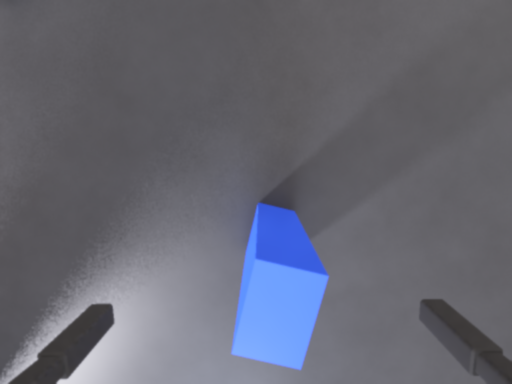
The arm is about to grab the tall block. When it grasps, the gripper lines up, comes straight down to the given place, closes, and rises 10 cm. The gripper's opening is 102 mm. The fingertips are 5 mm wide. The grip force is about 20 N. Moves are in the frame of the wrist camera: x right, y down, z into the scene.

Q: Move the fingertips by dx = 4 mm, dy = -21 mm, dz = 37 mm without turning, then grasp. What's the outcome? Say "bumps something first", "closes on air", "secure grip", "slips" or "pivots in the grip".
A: slips

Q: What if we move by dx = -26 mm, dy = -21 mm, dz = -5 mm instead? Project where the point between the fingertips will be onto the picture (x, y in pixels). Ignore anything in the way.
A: [182, 253]

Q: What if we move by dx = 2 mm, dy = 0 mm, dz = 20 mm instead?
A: [269, 290]

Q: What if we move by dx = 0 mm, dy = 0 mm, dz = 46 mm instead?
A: [261, 272]

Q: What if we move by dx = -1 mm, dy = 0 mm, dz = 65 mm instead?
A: [259, 262]

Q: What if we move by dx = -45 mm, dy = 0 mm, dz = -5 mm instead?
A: [123, 318]

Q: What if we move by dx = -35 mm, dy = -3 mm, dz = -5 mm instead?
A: [156, 307]
